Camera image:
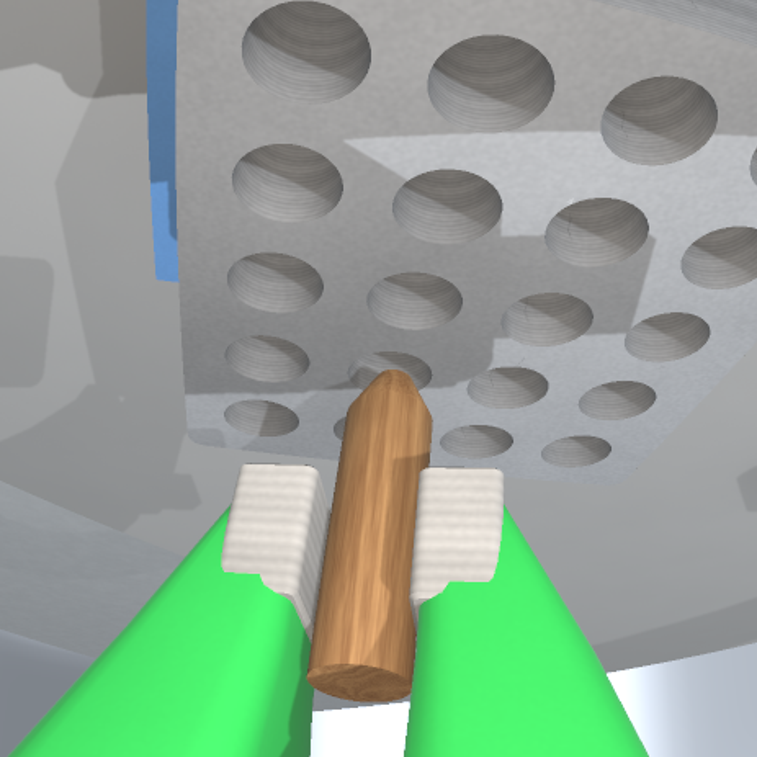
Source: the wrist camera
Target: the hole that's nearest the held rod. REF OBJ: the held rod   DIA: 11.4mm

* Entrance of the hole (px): (389, 374)
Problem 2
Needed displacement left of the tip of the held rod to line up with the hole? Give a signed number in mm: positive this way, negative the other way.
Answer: 0.6
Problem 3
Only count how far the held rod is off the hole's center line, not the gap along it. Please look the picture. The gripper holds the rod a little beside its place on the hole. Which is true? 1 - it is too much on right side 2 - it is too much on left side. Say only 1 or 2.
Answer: 1
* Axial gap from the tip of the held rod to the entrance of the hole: 1.5 mm
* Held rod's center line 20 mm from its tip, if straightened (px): (390, 518)
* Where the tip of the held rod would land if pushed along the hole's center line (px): (394, 372)
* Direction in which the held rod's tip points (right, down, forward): [0.04, -0.73, 0.68]
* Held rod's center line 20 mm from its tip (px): (379, 504)
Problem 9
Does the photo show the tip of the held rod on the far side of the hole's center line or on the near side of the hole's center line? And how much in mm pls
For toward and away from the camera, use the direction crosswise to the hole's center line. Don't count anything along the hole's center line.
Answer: 0.6 mm to the near side
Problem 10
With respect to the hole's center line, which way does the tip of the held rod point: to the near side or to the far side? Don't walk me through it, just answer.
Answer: Far side
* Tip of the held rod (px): (394, 381)
